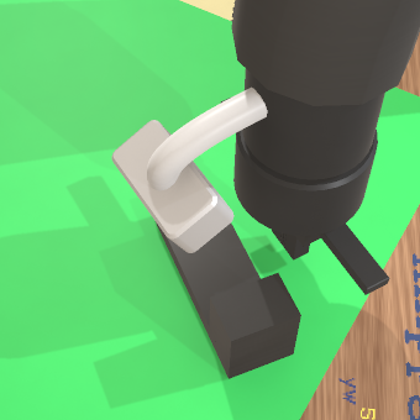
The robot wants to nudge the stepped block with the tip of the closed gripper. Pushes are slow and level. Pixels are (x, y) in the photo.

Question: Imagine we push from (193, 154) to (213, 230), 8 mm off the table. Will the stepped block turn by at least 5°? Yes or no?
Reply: No
